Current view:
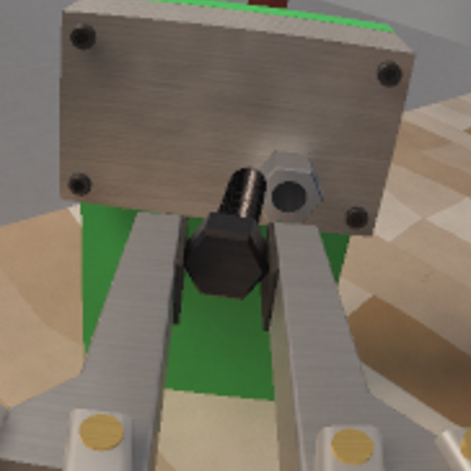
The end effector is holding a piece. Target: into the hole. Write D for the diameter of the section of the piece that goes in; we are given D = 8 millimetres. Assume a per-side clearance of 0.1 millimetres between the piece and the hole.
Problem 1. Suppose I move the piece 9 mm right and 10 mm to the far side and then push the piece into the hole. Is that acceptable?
Not yet. Tilt the piece's tail end 6.3 degrees right and 2.9 degrees to the far side, pivoting on its tip. Then make that move, and push it straight in.

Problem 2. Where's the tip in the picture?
(248, 183)

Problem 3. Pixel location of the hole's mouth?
(289, 197)

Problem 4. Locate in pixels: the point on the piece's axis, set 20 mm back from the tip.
(234, 230)

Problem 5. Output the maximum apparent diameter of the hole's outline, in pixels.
36 px

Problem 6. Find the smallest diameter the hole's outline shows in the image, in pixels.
31 px

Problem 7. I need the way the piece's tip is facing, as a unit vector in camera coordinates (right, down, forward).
[0.16, -0.38, 0.91]

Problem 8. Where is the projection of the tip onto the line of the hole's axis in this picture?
(291, 222)

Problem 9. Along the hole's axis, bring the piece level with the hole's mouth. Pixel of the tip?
(248, 160)
